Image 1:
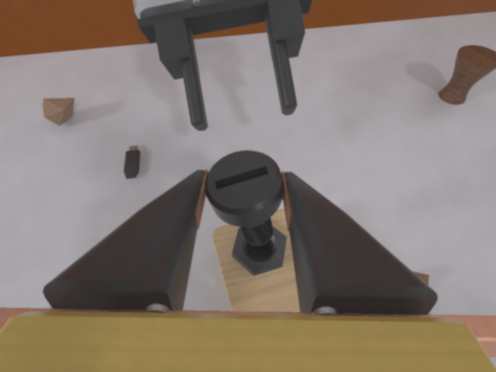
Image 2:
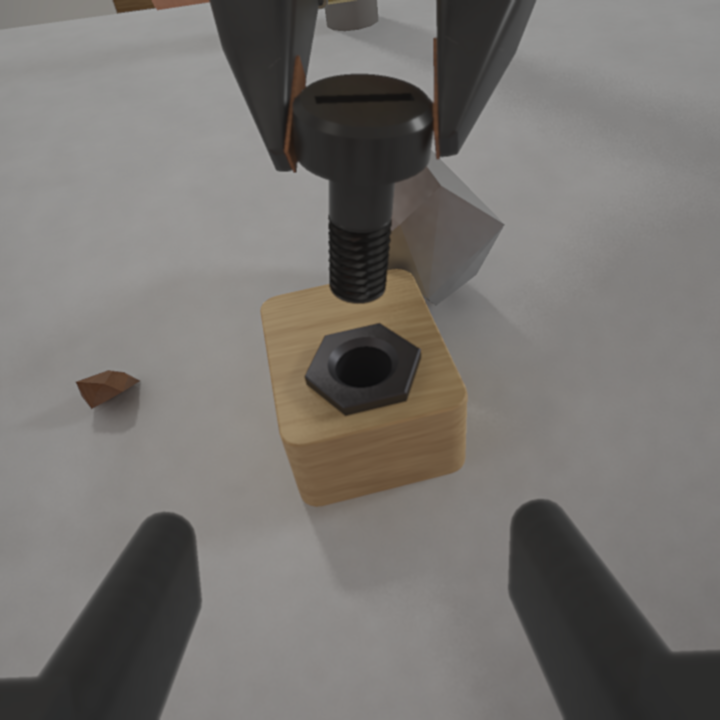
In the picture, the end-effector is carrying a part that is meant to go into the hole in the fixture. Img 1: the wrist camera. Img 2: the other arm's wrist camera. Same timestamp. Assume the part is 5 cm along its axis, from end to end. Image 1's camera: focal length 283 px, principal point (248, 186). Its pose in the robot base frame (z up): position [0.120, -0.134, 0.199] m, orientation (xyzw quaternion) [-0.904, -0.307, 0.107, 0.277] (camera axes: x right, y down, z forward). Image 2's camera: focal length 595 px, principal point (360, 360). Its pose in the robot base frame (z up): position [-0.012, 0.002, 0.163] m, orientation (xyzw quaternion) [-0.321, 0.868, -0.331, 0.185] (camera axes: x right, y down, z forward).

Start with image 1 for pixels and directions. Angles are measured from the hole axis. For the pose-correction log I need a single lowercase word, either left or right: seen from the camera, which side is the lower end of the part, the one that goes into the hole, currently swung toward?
right
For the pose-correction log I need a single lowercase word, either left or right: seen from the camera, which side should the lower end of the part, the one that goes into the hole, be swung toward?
left
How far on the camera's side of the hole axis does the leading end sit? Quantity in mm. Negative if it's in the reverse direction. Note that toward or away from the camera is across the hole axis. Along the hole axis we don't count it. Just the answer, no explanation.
3.6
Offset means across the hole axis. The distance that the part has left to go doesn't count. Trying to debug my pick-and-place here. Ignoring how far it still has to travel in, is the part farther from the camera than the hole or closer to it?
Closer
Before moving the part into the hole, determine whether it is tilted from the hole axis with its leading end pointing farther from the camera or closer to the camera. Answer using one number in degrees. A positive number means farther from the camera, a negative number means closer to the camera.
1.0
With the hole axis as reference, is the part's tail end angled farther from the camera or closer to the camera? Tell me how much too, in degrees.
1.0 degrees closer
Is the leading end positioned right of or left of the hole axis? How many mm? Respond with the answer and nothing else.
0.8 mm left
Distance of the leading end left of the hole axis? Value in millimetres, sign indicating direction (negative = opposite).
0.8
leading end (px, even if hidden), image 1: (258, 232)
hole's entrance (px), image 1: (259, 245)
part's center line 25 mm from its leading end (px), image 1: (251, 209)
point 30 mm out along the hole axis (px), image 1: (260, 222)
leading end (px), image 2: (357, 286)
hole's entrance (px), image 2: (362, 361)
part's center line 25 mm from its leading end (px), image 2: (360, 205)
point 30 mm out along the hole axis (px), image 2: (350, 282)
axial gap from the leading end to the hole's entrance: 25.6 mm
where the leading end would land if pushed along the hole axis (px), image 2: (367, 353)
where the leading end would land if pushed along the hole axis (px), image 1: (258, 250)
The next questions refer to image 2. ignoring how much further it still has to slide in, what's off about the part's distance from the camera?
it's too far
